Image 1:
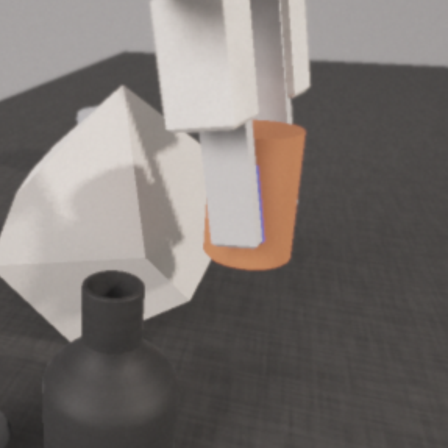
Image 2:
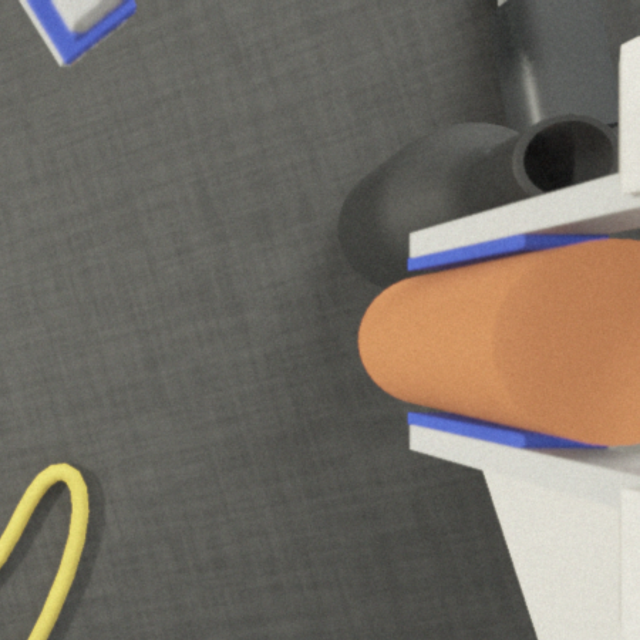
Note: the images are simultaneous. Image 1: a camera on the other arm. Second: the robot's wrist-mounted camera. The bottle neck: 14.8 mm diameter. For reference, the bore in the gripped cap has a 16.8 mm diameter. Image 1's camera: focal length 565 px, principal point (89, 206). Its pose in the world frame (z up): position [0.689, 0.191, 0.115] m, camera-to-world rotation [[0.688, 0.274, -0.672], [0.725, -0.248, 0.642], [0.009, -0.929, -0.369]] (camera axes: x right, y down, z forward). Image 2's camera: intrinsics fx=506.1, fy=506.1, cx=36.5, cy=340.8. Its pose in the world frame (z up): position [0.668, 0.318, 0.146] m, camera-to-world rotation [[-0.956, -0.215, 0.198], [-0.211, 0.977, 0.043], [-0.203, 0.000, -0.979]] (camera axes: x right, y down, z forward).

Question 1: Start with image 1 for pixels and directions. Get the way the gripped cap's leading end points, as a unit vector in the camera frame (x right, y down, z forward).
[0.01, 0.94, 0.35]
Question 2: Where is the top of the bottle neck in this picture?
(113, 284)
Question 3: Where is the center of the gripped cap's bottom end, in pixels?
(245, 251)
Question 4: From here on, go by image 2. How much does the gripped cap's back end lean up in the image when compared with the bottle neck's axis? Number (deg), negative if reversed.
-1
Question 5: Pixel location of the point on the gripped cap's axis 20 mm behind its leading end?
(524, 341)
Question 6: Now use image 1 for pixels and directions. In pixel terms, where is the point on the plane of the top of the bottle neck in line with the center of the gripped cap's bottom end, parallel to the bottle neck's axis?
(244, 261)
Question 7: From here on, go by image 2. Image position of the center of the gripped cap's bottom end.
(428, 340)
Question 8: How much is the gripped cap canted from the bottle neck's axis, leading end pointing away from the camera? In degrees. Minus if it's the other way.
-2
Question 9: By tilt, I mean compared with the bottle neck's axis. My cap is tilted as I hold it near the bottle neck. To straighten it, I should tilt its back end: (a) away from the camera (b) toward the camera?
b
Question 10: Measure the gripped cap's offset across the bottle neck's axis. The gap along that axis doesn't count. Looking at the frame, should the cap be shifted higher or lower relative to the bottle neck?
Higher
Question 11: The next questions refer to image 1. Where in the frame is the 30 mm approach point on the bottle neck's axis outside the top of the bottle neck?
(116, 160)
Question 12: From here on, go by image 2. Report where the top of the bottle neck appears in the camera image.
(567, 158)
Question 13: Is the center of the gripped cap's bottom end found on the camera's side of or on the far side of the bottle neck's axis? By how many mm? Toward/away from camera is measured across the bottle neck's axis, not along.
28 mm to the camera's side
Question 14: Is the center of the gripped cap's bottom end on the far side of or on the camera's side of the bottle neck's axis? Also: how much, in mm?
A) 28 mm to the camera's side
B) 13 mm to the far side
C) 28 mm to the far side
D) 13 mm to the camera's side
A
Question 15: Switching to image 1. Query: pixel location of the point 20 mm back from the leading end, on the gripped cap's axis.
(252, 175)
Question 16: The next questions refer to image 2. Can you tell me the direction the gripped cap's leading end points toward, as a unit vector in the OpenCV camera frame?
[0.17, -0.01, 0.99]
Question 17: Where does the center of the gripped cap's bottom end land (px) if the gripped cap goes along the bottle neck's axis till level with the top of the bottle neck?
(419, 340)
